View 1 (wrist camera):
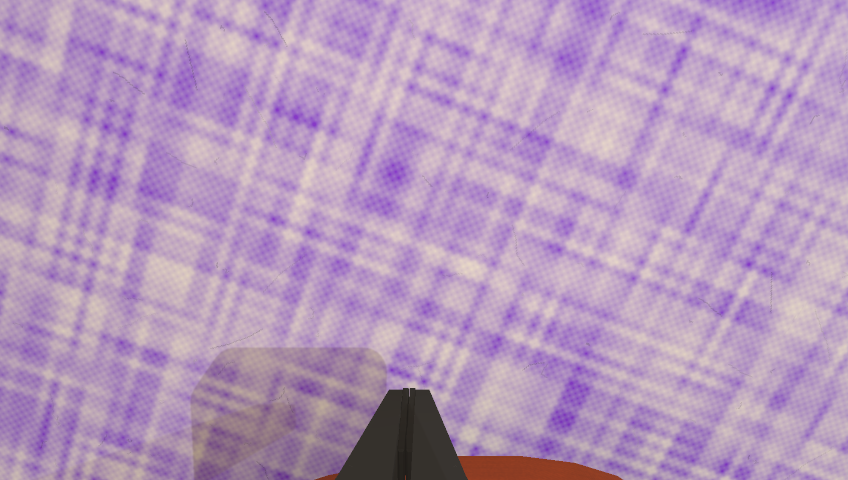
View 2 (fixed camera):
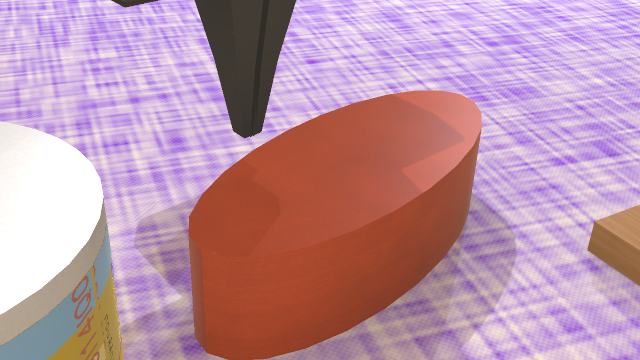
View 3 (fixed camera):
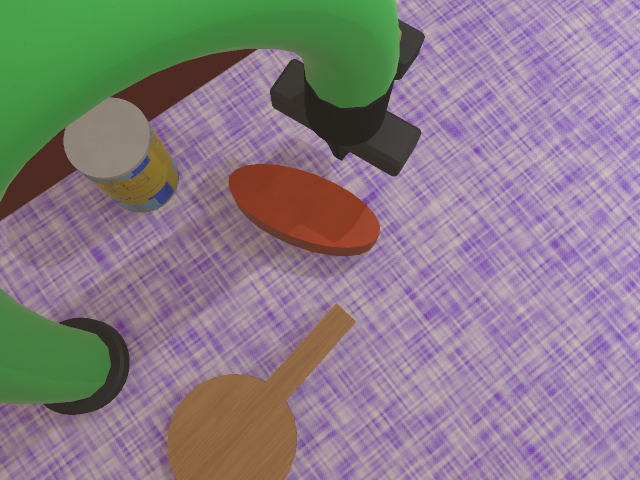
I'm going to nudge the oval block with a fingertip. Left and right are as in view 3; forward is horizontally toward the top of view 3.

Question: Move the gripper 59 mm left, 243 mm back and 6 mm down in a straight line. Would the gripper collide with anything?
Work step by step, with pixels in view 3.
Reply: Path of the gripper's tip: (340, 155) to (278, 403)
Height above the table: 24 mm to 18 mm
After 28 mm, a finger hits the oval block at (335, 183).
Answer: Yes
